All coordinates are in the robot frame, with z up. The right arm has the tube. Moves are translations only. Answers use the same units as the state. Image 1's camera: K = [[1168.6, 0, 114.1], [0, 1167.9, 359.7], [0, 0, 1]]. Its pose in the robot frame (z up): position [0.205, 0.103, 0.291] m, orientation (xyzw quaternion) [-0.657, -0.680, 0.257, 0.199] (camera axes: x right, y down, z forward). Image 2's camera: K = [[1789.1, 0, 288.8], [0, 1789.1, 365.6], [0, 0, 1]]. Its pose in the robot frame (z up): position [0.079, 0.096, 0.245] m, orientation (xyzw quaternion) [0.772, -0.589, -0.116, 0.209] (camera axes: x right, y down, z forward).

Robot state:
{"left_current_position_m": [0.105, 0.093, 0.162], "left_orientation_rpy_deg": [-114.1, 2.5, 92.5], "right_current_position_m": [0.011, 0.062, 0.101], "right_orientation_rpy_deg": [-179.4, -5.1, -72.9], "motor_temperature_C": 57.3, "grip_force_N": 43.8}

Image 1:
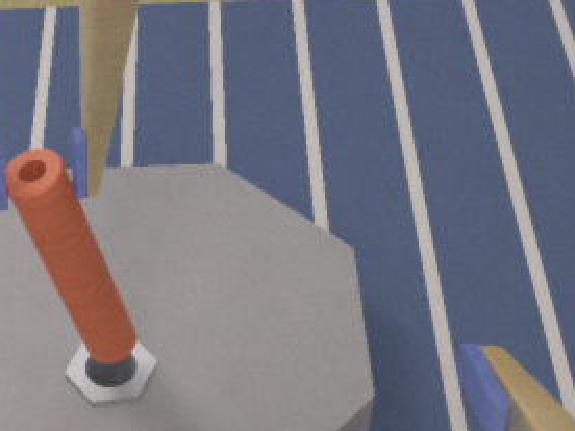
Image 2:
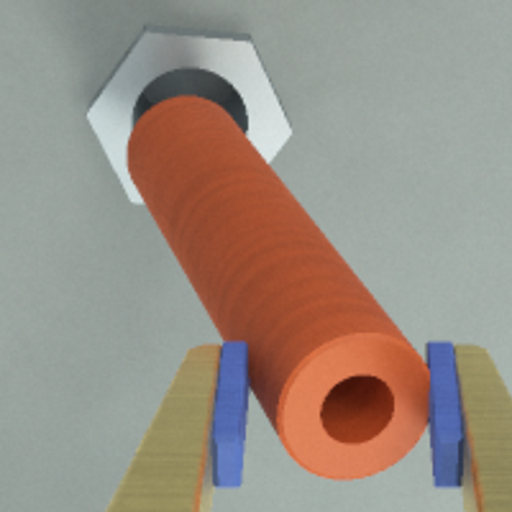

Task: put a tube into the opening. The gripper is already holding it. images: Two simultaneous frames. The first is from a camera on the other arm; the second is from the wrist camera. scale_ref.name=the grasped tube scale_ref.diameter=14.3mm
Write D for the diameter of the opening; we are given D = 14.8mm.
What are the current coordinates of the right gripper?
[0.011, 0.062, 0.101]
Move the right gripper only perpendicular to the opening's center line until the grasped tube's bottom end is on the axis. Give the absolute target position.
[0.011, 0.061, 0.101]
